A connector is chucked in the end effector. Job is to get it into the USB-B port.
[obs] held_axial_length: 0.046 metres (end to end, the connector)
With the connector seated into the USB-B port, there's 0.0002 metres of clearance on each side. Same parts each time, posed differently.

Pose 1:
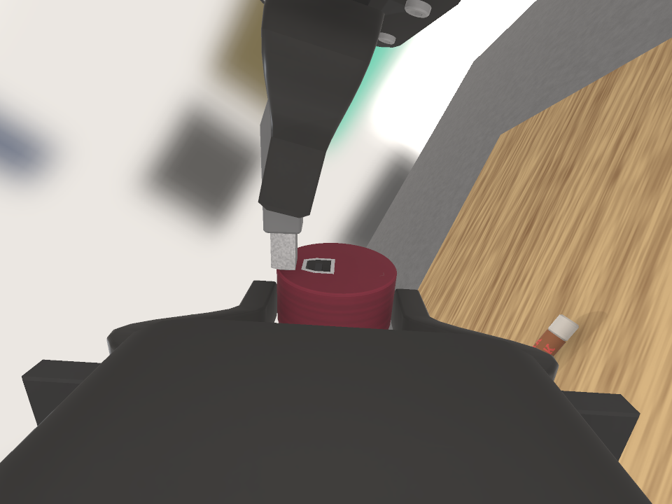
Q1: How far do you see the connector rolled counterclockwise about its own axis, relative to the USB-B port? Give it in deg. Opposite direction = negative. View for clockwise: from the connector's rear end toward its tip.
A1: 3
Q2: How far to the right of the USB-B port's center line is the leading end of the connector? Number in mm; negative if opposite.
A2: -10.6
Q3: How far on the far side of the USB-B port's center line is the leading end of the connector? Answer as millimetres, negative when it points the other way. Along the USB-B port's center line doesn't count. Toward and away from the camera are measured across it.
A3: -1.5
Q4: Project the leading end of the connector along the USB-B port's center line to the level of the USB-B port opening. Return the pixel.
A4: (284, 267)
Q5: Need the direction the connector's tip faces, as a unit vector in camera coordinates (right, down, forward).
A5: [-0.05, 0.92, 0.39]
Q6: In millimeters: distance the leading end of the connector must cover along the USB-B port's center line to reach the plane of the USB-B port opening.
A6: 0.9 mm

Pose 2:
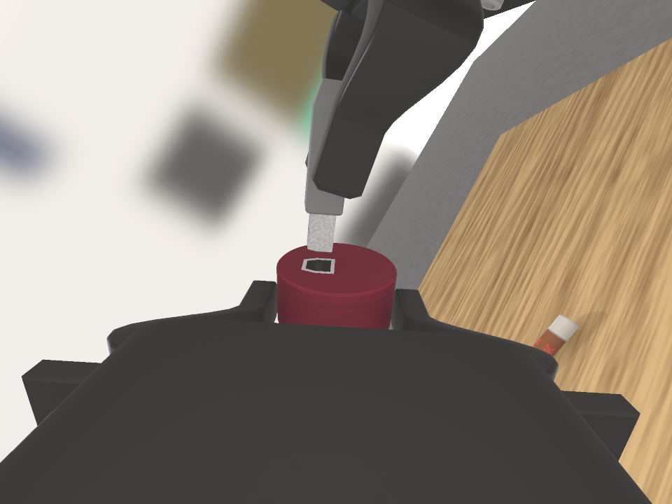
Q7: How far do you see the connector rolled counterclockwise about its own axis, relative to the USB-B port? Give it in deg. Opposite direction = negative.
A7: 8
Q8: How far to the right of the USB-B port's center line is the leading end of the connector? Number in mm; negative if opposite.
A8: -0.1
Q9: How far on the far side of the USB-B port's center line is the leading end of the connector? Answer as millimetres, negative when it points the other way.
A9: 0.1
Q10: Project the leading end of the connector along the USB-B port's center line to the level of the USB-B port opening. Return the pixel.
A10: (318, 265)
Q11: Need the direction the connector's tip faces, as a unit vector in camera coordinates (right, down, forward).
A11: [-0.11, 0.91, 0.39]
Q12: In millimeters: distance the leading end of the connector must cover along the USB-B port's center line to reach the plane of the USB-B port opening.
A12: 6.2 mm

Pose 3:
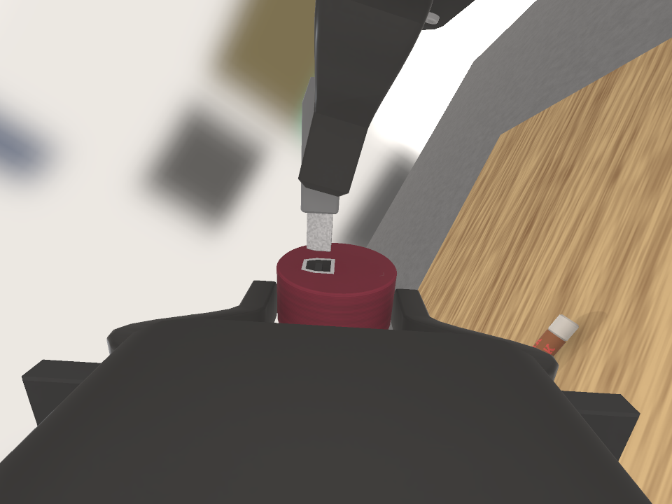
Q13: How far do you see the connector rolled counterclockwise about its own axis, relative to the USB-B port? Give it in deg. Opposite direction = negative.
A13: 0
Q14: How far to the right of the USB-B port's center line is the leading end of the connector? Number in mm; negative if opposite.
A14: 0.0
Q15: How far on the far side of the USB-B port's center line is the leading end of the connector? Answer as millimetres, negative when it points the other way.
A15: 0.0
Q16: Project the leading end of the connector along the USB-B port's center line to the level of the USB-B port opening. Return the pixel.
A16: (318, 265)
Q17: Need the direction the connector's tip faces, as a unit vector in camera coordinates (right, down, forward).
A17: [-0.05, 0.92, 0.39]
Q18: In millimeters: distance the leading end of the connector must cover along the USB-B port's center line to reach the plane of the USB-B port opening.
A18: 6.5 mm
